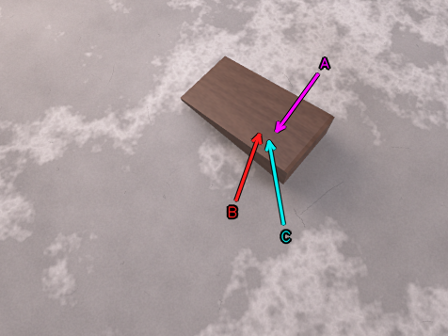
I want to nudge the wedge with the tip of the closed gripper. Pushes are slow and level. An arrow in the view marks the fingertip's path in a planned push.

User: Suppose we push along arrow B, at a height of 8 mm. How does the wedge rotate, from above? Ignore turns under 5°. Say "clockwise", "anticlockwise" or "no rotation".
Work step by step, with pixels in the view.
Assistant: The push goes from [236, 200] to [259, 134].
In the view, it goes mostly up.
The center of mass is at [265, 121].
The push's line passes through the center of mass.
Pushing up, through the center of mass, slides it with almost no turn.
Answer: no rotation
